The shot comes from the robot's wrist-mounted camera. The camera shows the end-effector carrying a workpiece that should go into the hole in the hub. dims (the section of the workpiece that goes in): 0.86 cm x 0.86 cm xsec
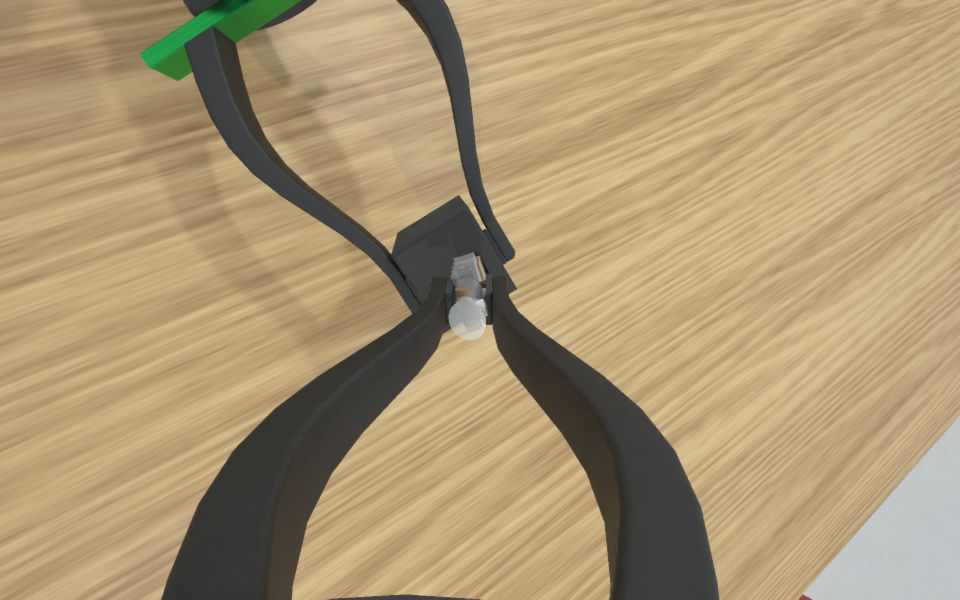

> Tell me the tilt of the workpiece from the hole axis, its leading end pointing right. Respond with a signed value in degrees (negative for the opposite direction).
6.9

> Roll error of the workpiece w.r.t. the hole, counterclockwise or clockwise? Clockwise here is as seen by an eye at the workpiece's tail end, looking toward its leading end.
clockwise

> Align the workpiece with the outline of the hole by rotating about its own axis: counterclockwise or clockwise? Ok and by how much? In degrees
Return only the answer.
counterclockwise, 12.0 degrees

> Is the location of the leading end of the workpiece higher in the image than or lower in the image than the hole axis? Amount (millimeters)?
higher, 1.2 mm

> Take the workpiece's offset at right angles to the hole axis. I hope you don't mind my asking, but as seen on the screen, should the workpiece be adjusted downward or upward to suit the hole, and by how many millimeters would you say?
Downward, 1.2 mm

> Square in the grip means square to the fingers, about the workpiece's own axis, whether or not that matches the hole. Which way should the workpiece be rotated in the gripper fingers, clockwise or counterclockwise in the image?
Clockwise

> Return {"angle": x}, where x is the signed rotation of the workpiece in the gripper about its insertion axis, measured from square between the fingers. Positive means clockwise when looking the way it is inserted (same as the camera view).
{"angle": -17.8}

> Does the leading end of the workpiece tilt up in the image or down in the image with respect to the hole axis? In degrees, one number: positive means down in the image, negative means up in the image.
-6.2

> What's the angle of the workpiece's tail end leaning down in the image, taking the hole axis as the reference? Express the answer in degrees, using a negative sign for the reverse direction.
6.2

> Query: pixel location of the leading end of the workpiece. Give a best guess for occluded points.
[471, 269]

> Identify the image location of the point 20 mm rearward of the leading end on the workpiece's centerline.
[469, 290]

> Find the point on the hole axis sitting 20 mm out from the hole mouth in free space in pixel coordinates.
[477, 282]

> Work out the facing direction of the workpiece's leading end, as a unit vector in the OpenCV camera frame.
[0.01, -0.38, 0.92]

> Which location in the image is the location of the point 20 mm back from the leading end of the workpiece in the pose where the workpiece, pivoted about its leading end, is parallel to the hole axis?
[477, 283]

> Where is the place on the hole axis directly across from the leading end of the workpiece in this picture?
[473, 272]

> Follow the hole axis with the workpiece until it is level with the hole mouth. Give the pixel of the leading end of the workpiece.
[469, 265]
